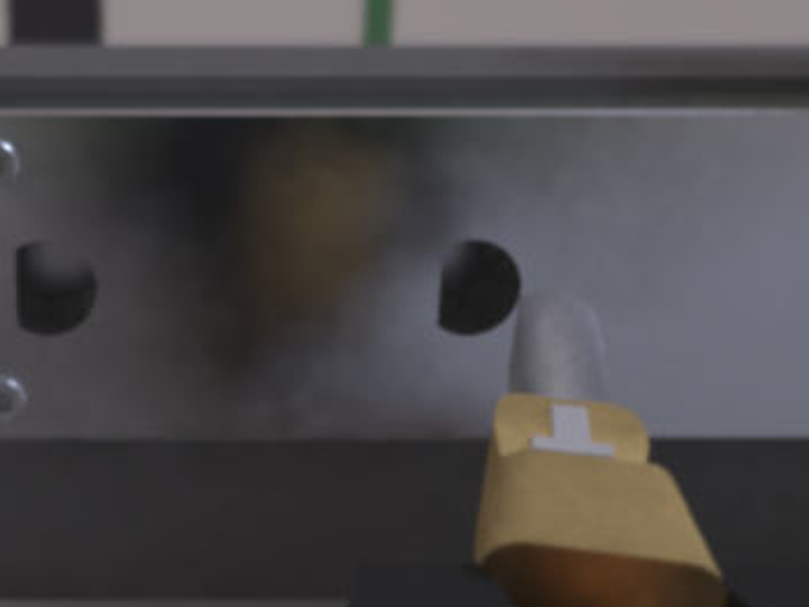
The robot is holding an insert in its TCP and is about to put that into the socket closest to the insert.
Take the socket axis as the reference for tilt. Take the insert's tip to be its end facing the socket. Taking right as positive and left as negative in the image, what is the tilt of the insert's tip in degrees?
13°
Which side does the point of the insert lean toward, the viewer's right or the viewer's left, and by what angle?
The viewer's right, 13°
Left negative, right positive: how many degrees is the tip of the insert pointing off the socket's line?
13°
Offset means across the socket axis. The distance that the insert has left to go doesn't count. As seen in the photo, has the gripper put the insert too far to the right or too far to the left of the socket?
It has put it too far to the right.
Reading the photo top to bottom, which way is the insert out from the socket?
Toward the top
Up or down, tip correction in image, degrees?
Down 16°
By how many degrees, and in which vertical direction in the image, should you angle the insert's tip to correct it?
16° down
